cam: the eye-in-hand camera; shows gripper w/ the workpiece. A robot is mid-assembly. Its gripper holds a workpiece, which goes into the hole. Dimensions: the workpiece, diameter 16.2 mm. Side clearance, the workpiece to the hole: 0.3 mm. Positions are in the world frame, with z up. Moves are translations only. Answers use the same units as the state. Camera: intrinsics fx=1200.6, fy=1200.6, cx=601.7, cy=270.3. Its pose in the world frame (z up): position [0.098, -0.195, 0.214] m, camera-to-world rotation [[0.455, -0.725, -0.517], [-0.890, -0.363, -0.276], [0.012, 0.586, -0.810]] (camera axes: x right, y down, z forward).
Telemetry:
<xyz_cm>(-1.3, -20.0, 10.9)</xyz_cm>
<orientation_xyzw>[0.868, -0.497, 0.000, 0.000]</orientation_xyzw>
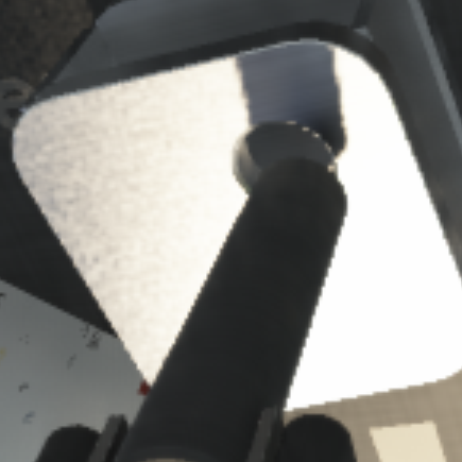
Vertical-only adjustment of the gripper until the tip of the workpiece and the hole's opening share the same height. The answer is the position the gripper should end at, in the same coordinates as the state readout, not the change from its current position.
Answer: (-1.3, -20.0, 10.2)
